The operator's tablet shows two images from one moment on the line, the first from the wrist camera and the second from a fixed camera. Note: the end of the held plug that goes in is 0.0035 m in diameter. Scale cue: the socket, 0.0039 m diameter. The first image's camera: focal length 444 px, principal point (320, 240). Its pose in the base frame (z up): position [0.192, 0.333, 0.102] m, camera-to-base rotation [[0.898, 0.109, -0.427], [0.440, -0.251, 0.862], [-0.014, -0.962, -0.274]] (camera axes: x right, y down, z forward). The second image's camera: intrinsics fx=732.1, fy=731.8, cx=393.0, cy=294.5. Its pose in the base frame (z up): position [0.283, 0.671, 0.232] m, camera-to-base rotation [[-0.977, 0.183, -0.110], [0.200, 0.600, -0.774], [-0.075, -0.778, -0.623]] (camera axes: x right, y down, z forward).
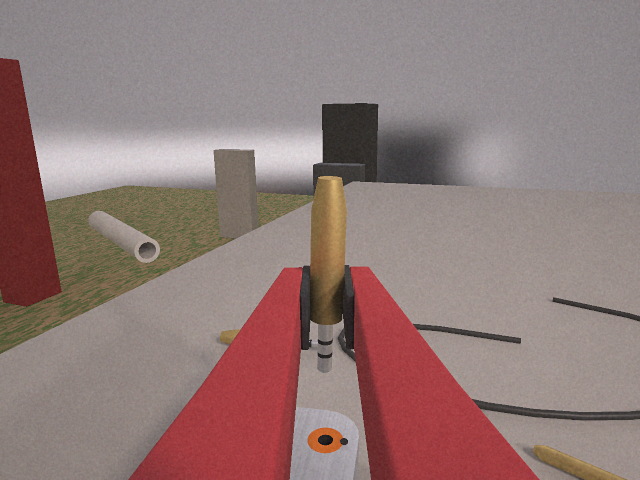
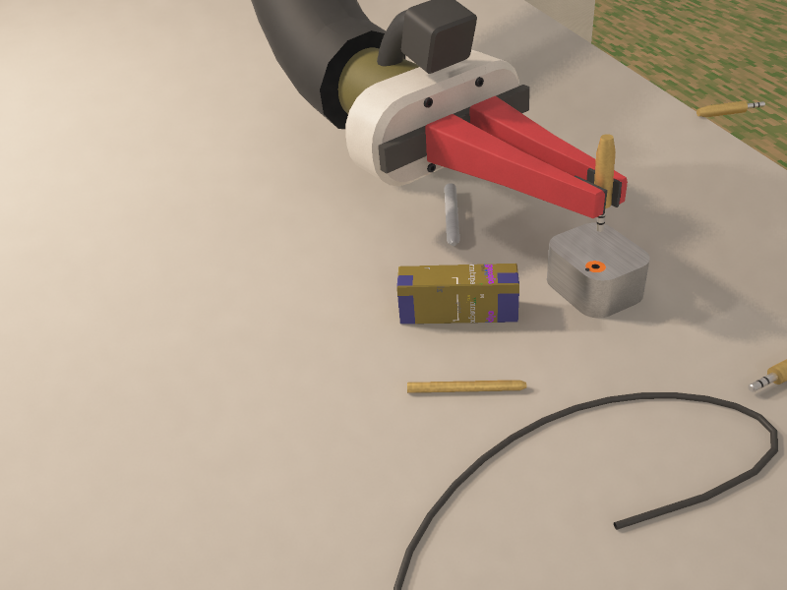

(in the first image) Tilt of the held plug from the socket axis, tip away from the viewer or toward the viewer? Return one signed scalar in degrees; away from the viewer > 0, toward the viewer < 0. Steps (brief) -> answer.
Tip at (324, 370)
30 mm back along its center line: (327, 251)
If it were straight, that would be at (322, 250)
The difference has a component of 0.7 px toward the viewer
At about 1.35 px/mm, that's 0.7 / 1.35 = 0.5 mm
Its tail end leans asin(0.5 / 30) = 1° that way, so its tip points away from the viewer
Final answer: 1
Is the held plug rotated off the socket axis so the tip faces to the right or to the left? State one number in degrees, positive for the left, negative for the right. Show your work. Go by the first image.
Tip at (324, 370)
30 mm back along its center line: (327, 251)
If it were straight, that would be at (322, 250)
The difference has a component of 4.9 px to the right
At about 4.51 px/mm, that's 4.9 / 4.51 = 1.1 mm
Its tail end leans asin(1.1 / 30) = 2° that way, so its tip points to the left
Final answer: 2
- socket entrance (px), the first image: (325, 440)
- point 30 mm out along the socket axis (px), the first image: (324, 332)
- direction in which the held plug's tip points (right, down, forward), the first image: [-0.02, 0.96, 0.29]
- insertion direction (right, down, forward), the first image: [0.01, 0.96, 0.27]
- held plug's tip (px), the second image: (600, 230)
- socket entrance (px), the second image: (595, 266)
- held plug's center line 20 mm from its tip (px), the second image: (602, 192)
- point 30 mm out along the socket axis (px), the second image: (602, 211)
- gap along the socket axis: 20.1 mm
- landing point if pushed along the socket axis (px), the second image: (595, 266)
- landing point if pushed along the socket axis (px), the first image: (325, 440)
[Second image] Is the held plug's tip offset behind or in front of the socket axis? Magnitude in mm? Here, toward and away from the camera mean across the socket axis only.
behind, 0.1 mm
